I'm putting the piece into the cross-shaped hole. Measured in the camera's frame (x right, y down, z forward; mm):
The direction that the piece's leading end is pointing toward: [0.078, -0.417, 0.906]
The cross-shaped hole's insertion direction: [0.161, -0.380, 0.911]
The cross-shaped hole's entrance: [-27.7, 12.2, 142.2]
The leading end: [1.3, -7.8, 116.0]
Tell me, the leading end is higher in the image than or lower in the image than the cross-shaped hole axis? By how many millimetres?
higher, 29 mm

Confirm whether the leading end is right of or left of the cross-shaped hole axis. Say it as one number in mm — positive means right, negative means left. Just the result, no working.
31

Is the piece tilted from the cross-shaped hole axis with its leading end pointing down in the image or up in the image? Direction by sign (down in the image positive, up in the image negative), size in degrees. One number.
-2

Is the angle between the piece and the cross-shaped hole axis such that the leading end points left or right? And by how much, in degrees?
left, 5°
